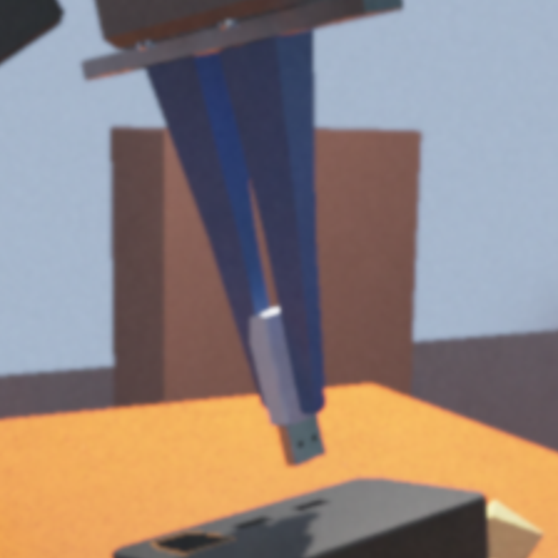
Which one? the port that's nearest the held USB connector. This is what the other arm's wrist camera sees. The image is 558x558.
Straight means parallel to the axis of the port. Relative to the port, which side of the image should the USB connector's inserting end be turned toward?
Left

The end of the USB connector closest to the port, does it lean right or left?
It leans right.
